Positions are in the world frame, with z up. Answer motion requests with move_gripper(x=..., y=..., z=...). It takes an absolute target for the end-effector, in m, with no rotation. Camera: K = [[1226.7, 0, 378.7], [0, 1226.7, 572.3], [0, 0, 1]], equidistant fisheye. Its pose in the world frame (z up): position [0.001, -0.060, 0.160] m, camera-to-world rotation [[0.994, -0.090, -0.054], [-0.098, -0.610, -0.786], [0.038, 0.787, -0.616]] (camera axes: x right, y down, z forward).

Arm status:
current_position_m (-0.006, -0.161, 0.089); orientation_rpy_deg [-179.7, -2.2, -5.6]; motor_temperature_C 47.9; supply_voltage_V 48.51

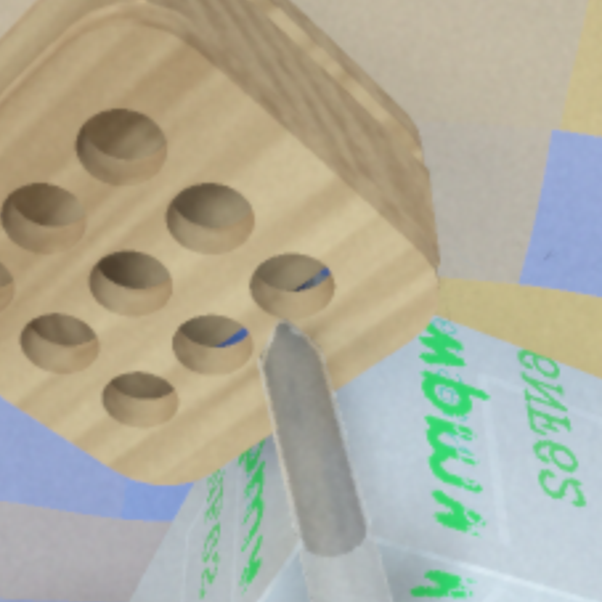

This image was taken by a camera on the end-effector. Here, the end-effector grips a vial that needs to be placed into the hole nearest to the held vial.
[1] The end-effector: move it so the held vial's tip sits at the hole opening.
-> move_gripper(x=-0.004, y=-0.158, z=0.086)
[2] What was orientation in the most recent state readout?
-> [-179.7, -2.2, -5.6]
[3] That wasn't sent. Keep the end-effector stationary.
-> move_gripper(x=-0.006, y=-0.161, z=0.089)
